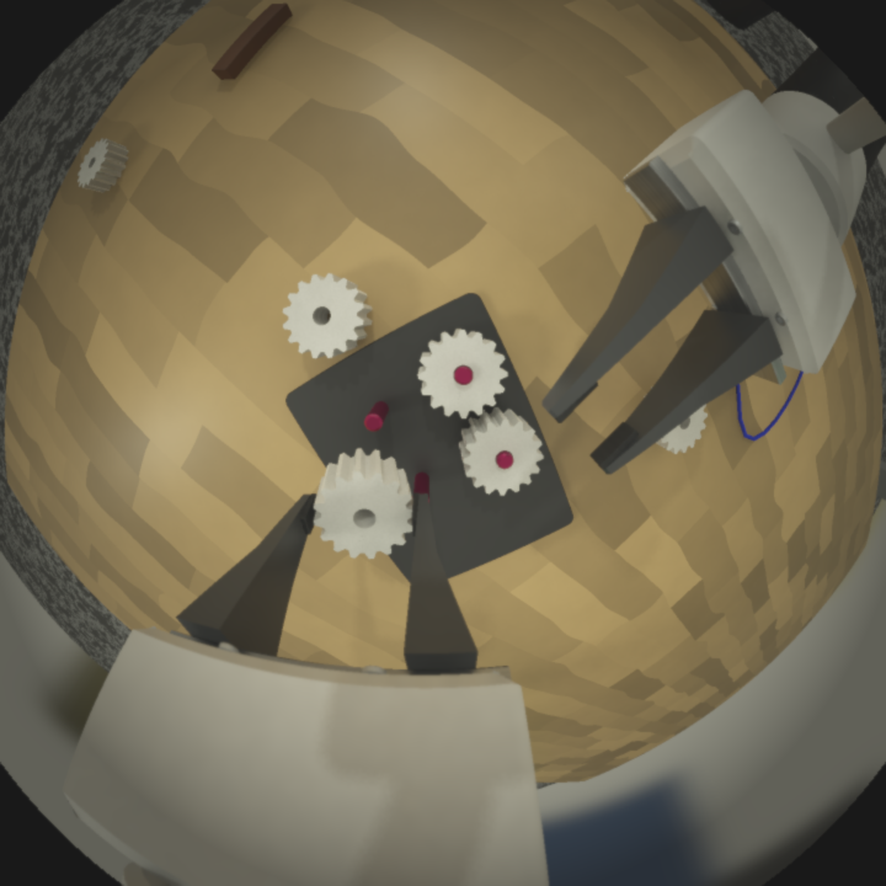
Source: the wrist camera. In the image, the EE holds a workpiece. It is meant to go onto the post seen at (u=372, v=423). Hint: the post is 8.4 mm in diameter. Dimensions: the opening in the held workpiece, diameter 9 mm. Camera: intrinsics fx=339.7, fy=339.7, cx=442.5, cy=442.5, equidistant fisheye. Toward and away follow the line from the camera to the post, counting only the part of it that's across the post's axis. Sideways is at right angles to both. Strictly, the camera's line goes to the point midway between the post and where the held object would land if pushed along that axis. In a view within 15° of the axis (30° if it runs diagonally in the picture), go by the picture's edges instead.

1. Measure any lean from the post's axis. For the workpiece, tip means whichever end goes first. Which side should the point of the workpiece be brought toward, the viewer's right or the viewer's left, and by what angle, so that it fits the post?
The viewer's right, 9°

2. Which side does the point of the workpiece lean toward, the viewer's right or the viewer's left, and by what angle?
The viewer's left, 9°

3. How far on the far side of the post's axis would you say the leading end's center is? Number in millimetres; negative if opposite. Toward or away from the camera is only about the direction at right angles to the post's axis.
+26.2

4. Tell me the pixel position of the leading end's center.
(364, 490)

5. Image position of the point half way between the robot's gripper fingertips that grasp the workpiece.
(365, 501)

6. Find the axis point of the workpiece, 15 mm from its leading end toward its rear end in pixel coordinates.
(364, 507)

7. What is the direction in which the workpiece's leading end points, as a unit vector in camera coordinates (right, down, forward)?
[-0.20, -0.33, 0.92]

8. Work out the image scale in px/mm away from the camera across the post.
2.1

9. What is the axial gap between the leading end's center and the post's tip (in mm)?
12.5

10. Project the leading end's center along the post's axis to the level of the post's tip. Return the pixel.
(369, 478)
